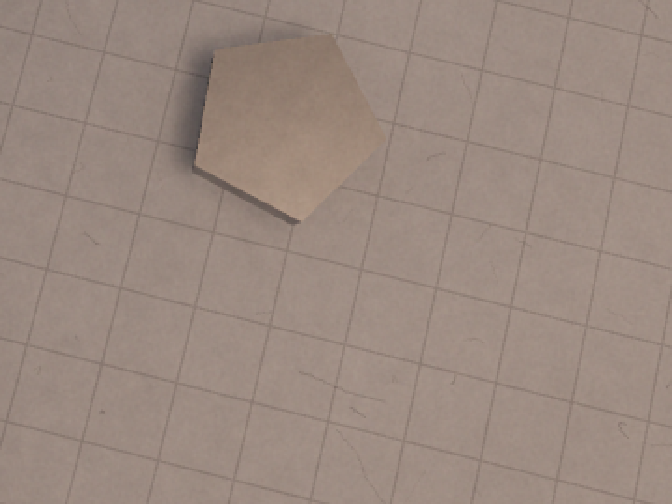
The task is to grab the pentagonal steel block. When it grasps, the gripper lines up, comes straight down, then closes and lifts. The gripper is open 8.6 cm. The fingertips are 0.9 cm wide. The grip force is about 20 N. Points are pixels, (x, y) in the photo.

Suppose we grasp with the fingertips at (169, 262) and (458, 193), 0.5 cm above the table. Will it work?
No
